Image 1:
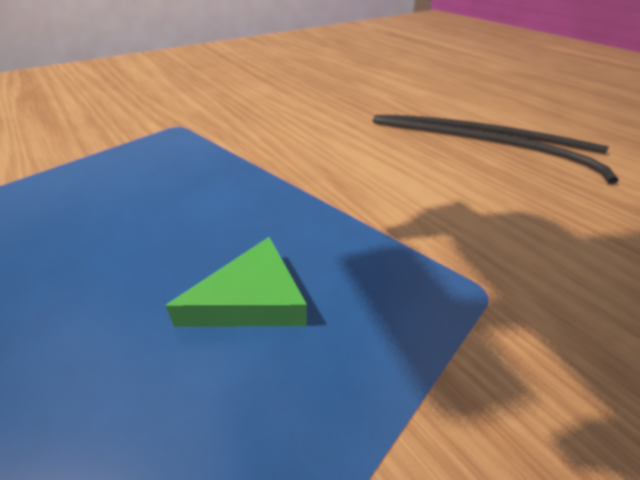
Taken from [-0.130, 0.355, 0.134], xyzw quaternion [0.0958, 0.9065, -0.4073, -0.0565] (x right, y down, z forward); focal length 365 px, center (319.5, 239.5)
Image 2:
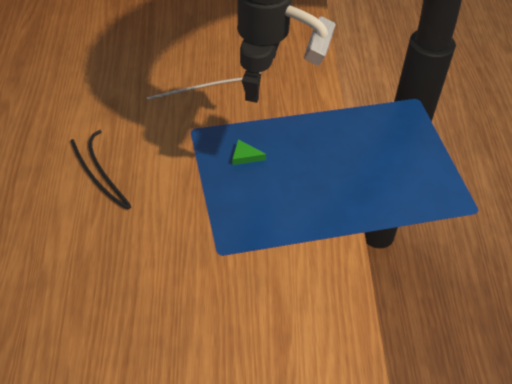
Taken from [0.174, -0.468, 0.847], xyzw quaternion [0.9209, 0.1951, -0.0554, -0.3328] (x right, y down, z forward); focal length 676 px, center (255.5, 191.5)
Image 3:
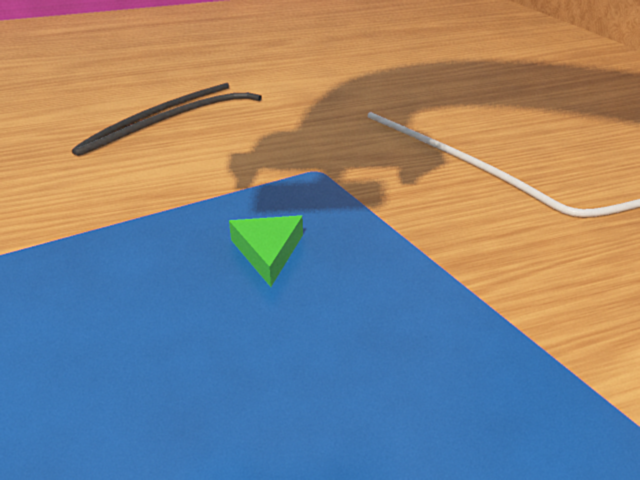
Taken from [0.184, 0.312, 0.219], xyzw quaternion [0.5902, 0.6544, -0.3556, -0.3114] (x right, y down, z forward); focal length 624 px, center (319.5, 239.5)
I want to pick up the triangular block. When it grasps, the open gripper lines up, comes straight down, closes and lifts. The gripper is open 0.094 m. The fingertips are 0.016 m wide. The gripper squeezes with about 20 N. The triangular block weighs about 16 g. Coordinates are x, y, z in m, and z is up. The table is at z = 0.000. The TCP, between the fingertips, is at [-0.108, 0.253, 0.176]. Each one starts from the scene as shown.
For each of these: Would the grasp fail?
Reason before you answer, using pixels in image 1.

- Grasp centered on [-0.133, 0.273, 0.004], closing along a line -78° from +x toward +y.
Open fingertips: [240, 270] and [322, 469]
Their height above the table: 0.004 m
Way in: a finger hits the triangular block at [248, 250].
Answer: Yes.

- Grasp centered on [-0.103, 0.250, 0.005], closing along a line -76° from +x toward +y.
Open fingertips: [176, 247] and [228, 415]
Their height above the table: 0.005 m
Way in: clear.
The fingers overlap it by 0.010 m from their tips.
Width at the pads: 0.015 m
Once gripped, the pads press on it about 25° from head-on.
Weight: about 16 g
Center of mass: [250, 290], 0.024 m horizontally from the middle of where it's gripped
The pads can hold that.
Answer: No.

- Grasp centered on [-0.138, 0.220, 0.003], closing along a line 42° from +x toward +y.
Open fingertips: [197, 320] and [321, 213]
Their height above the table: 0.003 m
Way in: a finger hits the triangular block at [179, 296].
Answer: Yes.
